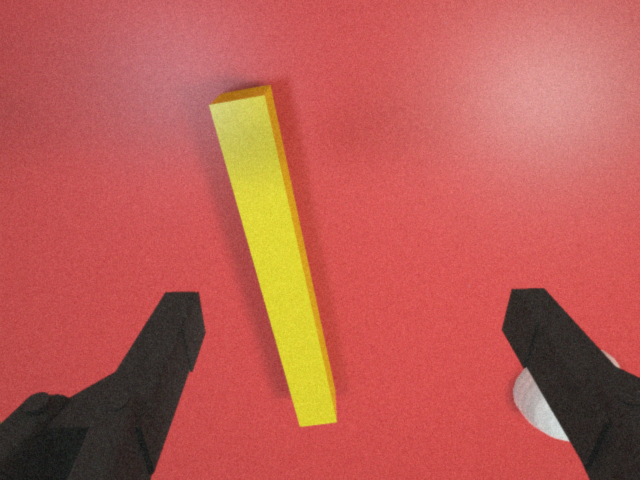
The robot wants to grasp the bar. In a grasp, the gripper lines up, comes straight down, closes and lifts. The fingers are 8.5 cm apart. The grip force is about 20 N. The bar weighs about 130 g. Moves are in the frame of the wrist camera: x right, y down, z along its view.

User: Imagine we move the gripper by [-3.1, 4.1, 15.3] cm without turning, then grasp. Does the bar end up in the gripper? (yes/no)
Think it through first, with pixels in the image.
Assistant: Open fingertips: [218, 336] and [353, 335]
Their height above the table: 1.2 cm
Way in: clear.
The fingers overlap it by 1.5 cm from their tips.
Width at the pads: 2.6 cm
Once gripped, the pads press on it about 5° from head-on.
Weight: about 130 g
Center of mass: [287, 282], 4.2 cm horizontally from the middle of where it's gripped
The pads can hold that.
Answer: yes

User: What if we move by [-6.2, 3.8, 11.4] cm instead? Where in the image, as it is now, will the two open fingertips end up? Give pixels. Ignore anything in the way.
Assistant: [144, 347] and [301, 346]

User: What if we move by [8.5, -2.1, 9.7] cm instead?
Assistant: [424, 239] and [593, 238]
